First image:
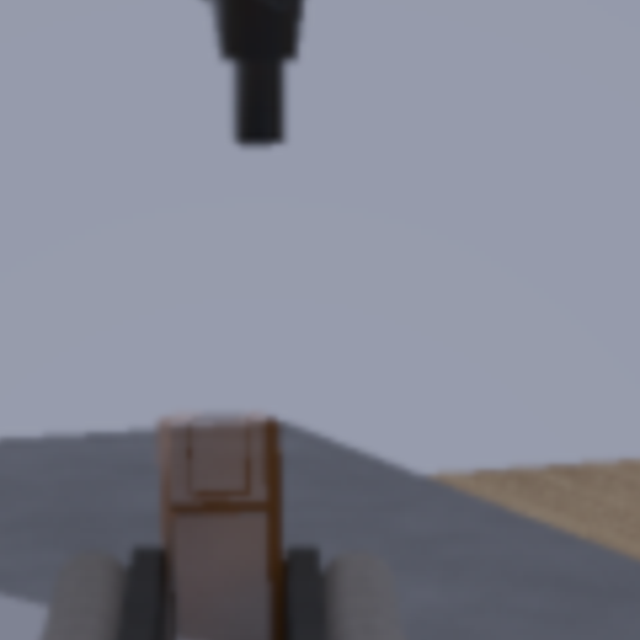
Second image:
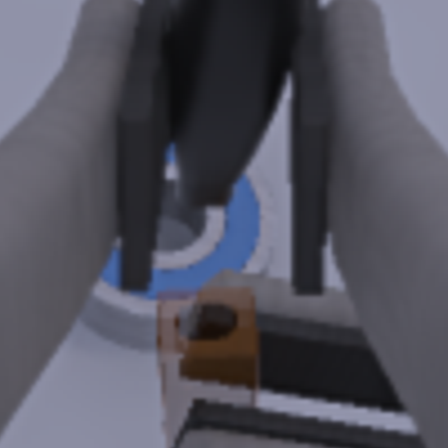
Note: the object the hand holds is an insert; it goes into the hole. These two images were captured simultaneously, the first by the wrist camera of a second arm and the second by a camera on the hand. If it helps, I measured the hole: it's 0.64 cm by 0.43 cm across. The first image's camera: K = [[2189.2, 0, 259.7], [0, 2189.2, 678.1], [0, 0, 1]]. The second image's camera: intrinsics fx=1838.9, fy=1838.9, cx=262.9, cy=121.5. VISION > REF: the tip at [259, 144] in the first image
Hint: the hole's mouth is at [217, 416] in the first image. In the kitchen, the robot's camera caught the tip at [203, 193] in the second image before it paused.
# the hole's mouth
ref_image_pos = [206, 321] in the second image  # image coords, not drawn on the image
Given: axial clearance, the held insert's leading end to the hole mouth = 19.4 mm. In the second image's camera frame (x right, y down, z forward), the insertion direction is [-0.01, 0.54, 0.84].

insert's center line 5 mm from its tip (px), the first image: [258, 72]
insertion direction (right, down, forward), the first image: [0.03, 0.99, 0.17]
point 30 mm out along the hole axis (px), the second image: [202, 168]
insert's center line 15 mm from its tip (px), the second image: [220, 106]
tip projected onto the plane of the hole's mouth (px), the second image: [206, 289]
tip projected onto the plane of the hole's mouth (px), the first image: [267, 414]
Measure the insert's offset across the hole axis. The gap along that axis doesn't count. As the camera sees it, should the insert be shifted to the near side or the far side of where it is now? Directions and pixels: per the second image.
the near side
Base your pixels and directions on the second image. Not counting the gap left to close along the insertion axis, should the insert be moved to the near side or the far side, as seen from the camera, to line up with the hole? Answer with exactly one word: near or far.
near
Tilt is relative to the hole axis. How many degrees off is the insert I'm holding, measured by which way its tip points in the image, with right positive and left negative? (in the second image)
-6.2°
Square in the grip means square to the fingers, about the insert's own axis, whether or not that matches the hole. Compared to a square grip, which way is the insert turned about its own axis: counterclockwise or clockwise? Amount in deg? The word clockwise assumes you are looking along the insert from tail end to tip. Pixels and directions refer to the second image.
counterclockwise, 4.3°
